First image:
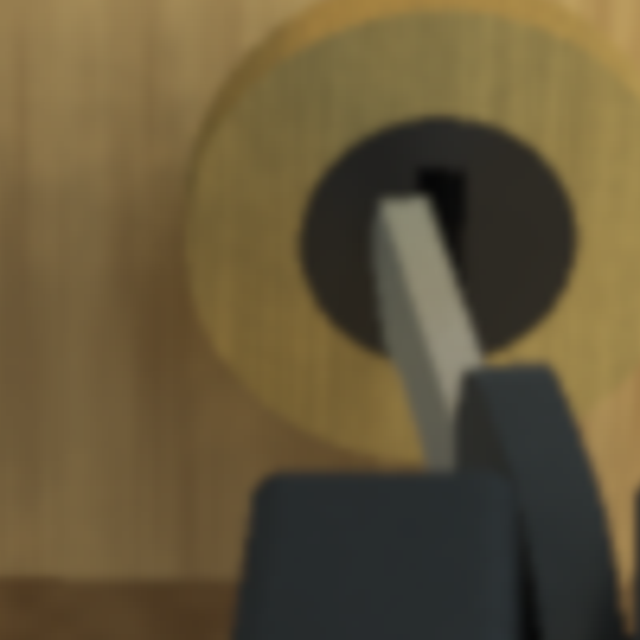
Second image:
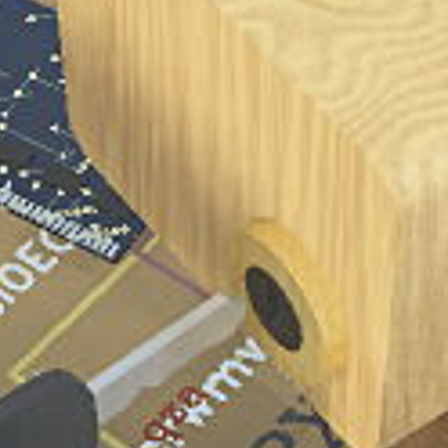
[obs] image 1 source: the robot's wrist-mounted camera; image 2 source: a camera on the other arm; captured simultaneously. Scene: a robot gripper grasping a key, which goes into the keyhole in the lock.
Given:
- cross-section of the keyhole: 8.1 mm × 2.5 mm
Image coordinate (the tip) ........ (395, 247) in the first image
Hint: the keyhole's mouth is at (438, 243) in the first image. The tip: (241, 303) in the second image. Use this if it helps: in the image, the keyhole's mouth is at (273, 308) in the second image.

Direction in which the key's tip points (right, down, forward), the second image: [0.74, -0.56, 0.38]

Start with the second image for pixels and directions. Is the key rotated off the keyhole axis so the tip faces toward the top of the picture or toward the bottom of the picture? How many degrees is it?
4° up

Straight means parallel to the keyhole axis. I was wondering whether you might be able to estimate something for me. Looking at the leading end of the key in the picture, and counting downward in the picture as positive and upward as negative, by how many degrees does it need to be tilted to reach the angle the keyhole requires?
+4°
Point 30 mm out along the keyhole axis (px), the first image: (479, 571)
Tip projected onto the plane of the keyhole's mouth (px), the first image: (392, 210)
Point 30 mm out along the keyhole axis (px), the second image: (95, 413)
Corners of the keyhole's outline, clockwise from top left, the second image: (268, 284), (279, 296), (278, 332), (267, 320)

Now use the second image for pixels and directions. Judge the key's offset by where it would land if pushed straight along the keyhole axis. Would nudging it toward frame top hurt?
Yes

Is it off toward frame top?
Yes
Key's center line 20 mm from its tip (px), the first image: (463, 451)
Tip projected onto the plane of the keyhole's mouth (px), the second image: (263, 290)

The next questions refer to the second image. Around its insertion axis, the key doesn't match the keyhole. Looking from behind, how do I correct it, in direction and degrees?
Clockwise by 4°

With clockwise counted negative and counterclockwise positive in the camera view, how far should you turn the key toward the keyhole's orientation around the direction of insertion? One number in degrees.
-4°
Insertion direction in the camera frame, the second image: [0.80, -0.51, 0.32]

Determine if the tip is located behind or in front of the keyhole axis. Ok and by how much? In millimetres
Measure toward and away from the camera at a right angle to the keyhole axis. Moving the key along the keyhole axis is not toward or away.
0.2 mm in front

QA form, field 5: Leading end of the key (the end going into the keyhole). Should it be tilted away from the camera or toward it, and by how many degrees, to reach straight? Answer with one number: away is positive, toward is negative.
-4°

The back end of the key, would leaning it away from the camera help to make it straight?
Yes
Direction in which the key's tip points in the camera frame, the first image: [-0.18, -0.51, 0.84]
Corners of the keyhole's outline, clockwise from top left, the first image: (416, 166), (468, 168), (460, 318), (409, 317)
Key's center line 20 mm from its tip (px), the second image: (131, 379)

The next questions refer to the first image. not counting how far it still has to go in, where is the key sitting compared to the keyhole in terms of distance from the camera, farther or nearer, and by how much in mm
nearer, 2.0 mm

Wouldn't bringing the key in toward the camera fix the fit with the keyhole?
No

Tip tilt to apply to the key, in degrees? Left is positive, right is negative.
-6°

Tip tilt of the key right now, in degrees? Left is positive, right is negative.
+6°
